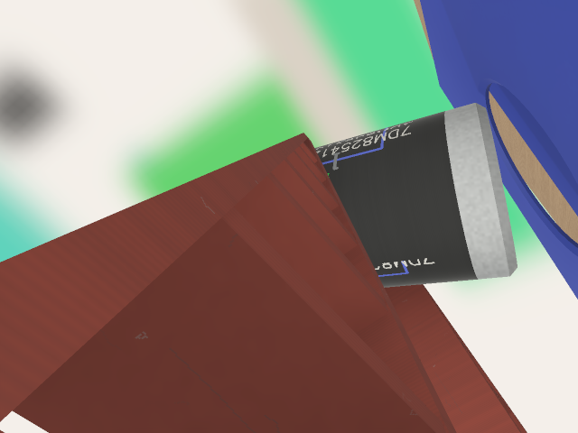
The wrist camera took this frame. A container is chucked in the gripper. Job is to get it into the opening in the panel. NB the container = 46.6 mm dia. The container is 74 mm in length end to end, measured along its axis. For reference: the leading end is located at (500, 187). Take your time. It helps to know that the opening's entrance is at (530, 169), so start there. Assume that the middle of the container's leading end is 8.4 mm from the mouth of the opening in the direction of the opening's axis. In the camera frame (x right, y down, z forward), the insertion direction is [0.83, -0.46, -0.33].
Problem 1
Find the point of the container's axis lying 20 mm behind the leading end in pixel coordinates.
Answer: (423, 201)

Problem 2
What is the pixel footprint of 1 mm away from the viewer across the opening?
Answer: 0.9

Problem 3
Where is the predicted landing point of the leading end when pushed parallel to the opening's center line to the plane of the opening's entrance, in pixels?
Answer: (533, 171)

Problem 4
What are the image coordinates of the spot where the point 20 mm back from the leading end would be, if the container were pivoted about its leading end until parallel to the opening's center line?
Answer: (429, 221)

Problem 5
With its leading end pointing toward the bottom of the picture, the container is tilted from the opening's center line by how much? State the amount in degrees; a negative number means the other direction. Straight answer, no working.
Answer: 17

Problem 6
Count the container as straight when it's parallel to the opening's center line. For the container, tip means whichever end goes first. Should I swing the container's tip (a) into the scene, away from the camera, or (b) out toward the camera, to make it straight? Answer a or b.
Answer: a

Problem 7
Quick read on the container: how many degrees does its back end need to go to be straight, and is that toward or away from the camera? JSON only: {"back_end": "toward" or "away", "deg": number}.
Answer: {"back_end": "toward", "deg": 7}

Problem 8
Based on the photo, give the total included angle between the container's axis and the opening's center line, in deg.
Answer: 18
